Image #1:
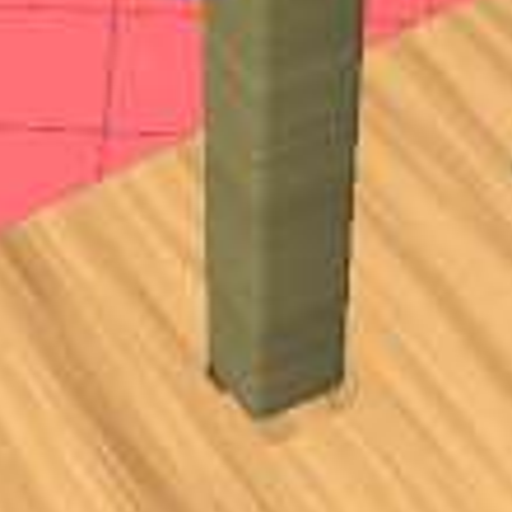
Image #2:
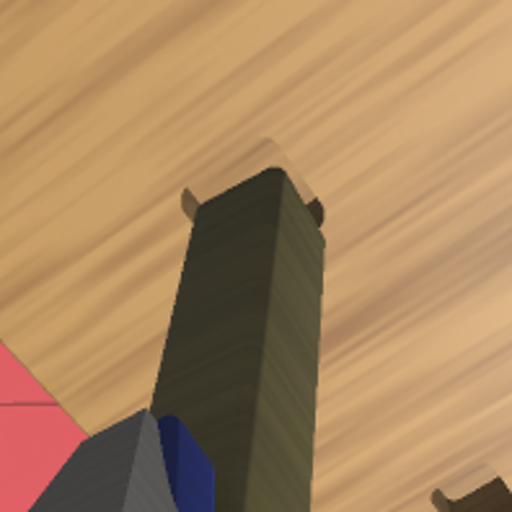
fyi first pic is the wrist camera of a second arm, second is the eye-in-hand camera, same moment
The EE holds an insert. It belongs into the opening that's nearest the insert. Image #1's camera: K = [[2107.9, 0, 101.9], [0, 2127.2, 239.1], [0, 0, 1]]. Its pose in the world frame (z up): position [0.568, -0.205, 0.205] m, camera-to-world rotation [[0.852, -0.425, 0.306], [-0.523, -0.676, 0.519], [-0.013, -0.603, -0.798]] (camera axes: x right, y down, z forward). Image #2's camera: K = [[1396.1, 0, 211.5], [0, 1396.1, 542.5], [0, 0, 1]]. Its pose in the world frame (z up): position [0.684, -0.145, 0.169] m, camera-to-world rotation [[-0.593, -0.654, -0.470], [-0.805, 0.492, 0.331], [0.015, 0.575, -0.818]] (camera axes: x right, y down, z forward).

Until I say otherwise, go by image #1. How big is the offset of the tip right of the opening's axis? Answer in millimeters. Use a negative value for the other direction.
-0.8
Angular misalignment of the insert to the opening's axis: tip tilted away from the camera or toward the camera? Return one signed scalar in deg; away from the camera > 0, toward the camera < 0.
-6
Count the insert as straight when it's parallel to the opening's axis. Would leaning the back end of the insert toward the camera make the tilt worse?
No
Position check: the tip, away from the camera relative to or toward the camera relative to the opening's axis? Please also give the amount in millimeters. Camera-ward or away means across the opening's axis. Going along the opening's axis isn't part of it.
toward, 0.7 mm
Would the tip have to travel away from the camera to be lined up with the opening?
yes
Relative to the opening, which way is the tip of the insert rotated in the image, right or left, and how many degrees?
Right, 3 degrees
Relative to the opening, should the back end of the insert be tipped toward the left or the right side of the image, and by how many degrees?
Toward the right side, 3 degrees
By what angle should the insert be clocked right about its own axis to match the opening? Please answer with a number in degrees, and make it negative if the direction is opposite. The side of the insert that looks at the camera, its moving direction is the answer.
5
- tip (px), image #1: [274, 367]
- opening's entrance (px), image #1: [281, 380]
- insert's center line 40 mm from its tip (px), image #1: [281, 43]
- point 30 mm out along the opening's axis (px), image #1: [301, 181]
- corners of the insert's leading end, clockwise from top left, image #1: [202, 350], [294, 311], [348, 384], [253, 425]
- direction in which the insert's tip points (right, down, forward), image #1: [0.05, 0.68, 0.73]
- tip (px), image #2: [260, 228]
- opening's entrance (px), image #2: [252, 208]
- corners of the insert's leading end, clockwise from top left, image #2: [190, 209], [280, 161], [330, 247], [242, 291]
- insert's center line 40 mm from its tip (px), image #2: [228, 456]
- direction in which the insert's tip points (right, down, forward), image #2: [0.09, -0.61, 0.79]
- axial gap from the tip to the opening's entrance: 3.1 mm
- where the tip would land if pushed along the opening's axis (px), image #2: [259, 216]
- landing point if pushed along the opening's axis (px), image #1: [272, 385]
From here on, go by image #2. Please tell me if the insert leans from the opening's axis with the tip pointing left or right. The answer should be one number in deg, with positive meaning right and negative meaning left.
6
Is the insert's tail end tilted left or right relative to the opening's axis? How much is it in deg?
left, 6°
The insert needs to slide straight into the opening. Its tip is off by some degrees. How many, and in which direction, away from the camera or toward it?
2 degrees, toward the camera.
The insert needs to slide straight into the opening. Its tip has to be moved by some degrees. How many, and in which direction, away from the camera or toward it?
2 degrees, away from the camera.
